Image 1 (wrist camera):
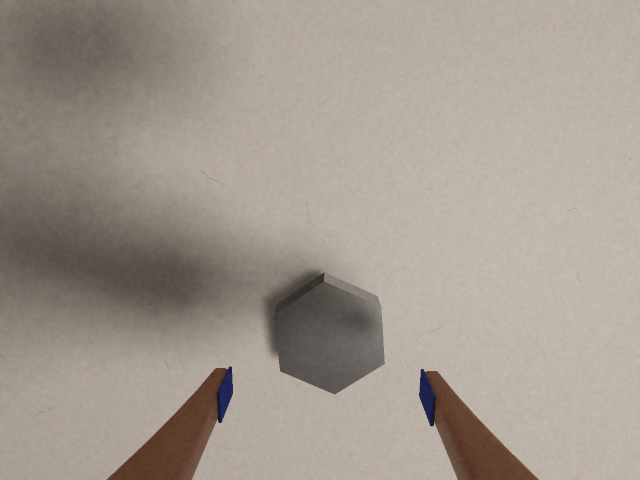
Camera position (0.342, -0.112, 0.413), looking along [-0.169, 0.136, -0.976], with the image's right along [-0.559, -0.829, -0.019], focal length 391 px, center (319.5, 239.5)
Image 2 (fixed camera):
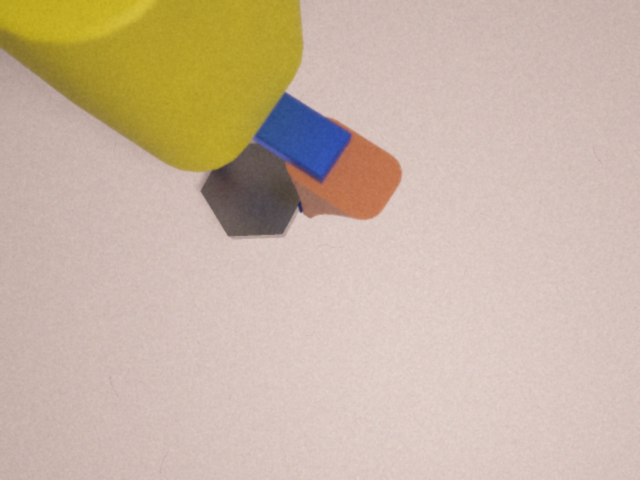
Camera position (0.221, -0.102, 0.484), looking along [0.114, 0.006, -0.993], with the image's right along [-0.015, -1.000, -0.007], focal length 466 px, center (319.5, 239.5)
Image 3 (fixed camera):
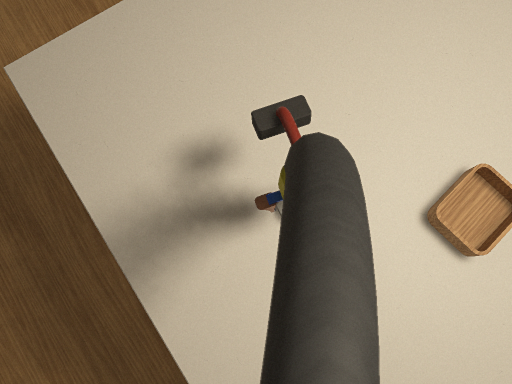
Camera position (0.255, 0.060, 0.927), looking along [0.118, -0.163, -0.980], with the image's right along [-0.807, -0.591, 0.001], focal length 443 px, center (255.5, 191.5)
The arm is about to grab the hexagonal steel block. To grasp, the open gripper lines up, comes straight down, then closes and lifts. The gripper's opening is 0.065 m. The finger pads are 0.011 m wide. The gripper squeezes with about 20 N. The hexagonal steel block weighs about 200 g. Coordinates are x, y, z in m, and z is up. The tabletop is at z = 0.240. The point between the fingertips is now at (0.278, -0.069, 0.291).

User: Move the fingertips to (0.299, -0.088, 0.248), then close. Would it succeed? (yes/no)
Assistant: no

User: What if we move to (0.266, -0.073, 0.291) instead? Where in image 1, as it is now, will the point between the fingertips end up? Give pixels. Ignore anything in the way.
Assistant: (354, 400)

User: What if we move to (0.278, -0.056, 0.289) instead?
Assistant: (296, 395)
